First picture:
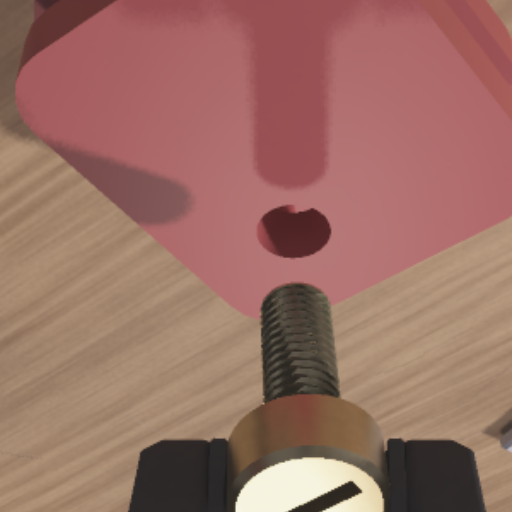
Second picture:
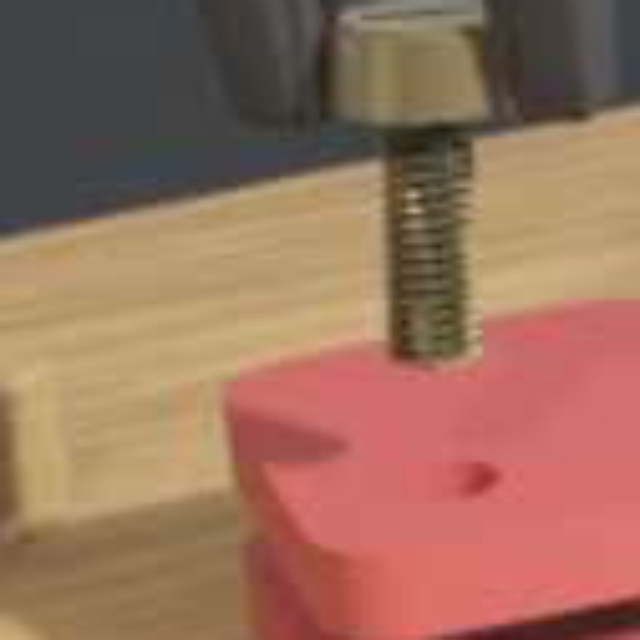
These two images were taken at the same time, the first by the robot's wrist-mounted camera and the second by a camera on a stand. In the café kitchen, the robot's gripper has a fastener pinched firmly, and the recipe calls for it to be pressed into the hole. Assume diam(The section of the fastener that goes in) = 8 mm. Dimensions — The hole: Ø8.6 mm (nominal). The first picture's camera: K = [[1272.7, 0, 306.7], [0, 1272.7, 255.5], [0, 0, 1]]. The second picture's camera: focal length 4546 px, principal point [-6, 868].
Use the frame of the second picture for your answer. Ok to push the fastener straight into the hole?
No. Tilt the fastener's back end 4° to the left and 6° nearer to the camera, pivoting on its tip. Shift the fastener 0.7 mm further from the camera. Then guide it straight in.
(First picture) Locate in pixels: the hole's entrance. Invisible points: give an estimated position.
[293, 231]
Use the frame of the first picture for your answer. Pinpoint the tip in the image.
[295, 308]
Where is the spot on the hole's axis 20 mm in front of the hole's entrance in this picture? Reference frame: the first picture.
[296, 365]
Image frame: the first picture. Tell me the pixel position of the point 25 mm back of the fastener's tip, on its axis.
[307, 481]
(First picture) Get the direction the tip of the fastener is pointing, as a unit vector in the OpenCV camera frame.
[-0.05, -0.62, 0.79]
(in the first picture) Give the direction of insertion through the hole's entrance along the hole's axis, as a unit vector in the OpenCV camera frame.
[-0.02, -0.71, 0.71]
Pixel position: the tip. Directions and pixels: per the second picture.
[432, 358]
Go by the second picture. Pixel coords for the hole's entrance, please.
[449, 480]
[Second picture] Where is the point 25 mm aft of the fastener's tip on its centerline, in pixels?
[424, 55]
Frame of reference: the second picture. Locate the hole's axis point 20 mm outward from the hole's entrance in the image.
[424, 254]
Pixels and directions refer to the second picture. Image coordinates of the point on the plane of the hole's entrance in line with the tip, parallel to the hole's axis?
[446, 484]
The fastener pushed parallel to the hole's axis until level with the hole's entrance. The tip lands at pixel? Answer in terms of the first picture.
[294, 236]
